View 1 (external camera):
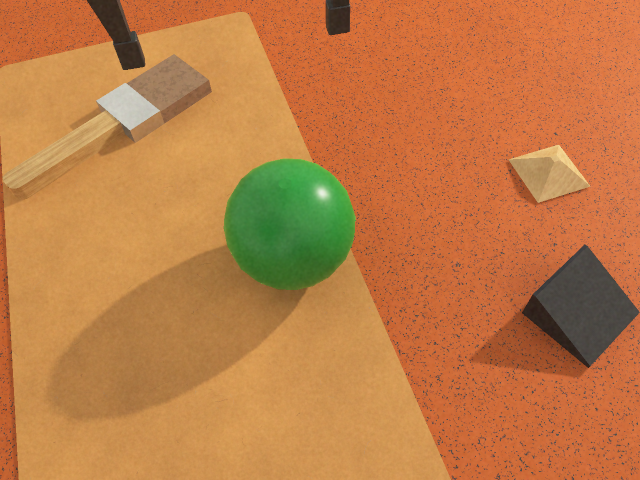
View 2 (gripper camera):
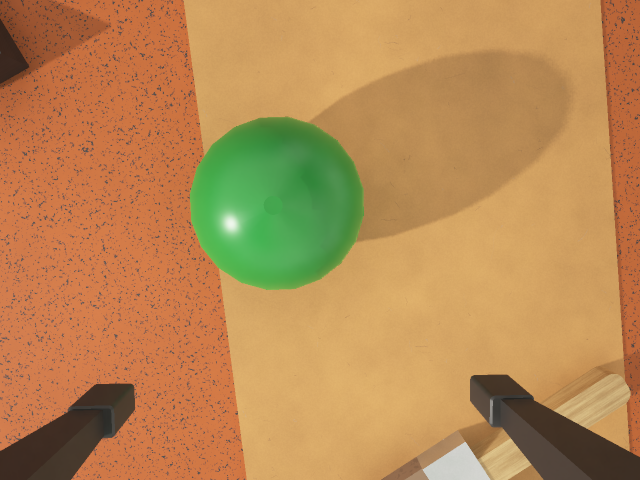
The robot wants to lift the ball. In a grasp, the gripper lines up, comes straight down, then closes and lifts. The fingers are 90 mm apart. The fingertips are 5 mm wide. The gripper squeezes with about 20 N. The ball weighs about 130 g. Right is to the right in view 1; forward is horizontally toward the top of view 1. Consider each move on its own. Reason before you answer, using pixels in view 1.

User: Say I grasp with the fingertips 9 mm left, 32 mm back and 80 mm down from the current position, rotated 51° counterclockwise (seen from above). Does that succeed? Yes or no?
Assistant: Open fingertips: [194, 258] and [274, 144]
Their height above the table: 44 mm
Way in: clear.
The fingers overlap it by 13 mm from their tips.
They meet a corner or a slope.
That's too steep for friction to hold.
Answer: No

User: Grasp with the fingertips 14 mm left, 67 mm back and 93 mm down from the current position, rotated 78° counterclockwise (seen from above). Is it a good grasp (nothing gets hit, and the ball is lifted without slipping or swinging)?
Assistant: Open fingertips: [232, 198] and [219, 337]
Their height above the table: 30 mm
Way in: clear.
The fingers overlap it by 23 mm from their tips.
They only catch its edge, so the first finger pushes it aside.
Answer: No.
